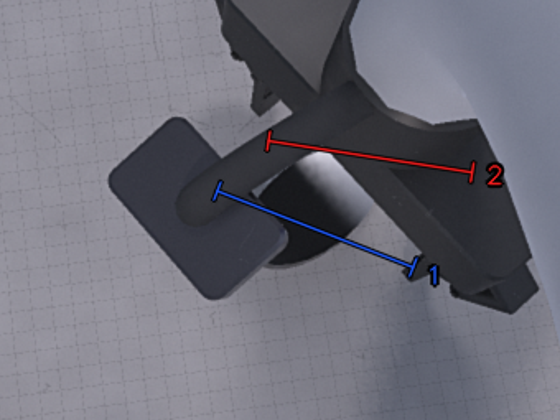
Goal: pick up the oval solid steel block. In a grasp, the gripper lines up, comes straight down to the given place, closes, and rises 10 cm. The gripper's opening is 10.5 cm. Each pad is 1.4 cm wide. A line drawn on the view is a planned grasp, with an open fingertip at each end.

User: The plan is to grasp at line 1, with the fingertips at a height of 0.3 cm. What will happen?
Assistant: It's held firmly, and lifts cleanly.
